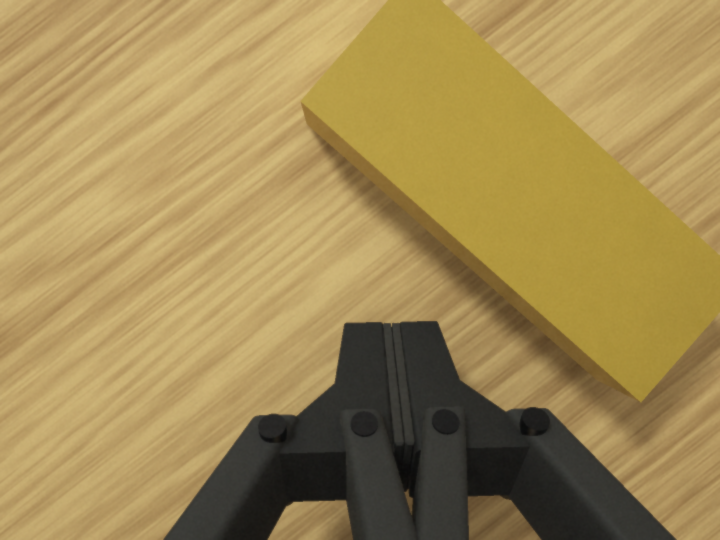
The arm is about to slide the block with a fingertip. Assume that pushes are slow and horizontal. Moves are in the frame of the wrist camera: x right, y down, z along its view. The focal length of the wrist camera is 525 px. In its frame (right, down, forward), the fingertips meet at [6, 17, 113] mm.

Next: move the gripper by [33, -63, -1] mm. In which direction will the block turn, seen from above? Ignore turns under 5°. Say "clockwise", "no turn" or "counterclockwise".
clockwise

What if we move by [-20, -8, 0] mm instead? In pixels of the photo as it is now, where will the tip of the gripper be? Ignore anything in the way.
[297, 312]
